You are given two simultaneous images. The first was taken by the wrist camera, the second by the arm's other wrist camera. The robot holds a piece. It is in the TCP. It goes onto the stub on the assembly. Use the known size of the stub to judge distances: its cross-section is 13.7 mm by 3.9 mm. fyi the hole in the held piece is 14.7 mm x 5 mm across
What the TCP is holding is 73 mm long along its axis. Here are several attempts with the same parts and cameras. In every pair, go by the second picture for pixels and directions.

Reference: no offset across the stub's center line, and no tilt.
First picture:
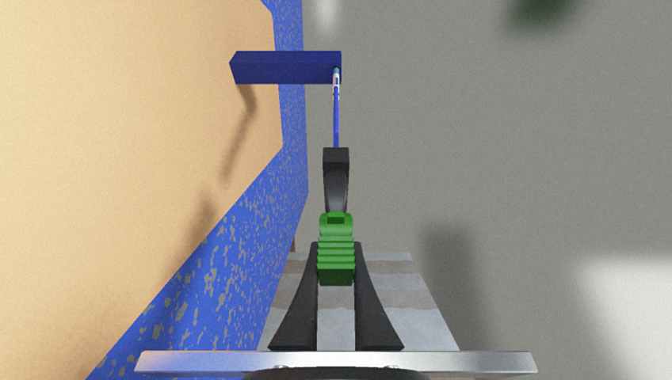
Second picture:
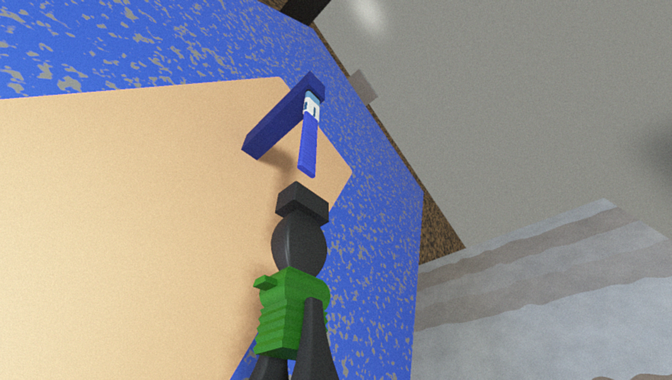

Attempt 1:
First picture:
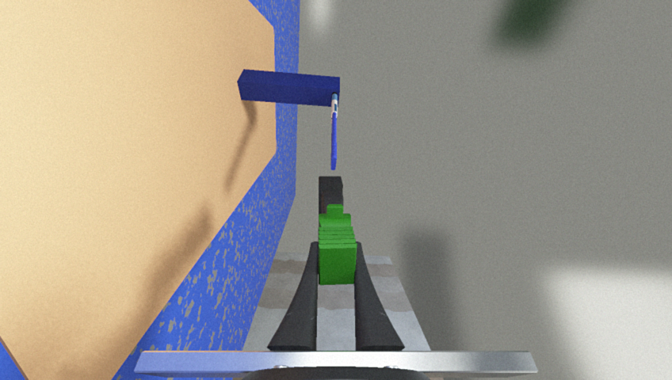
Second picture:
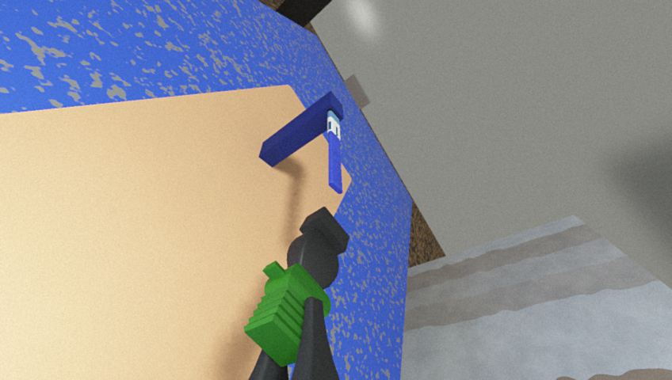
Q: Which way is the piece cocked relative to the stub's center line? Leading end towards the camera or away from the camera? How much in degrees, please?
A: away, 22°

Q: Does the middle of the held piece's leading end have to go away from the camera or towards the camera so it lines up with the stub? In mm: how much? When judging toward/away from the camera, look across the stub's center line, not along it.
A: away, 2.3 mm

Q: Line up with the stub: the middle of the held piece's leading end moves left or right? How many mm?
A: right, 5.3 mm

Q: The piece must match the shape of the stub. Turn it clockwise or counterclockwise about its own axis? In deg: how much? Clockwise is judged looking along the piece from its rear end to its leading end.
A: clockwise, 3°
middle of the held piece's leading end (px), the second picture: (328, 227)
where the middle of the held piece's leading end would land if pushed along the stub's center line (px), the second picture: (327, 186)
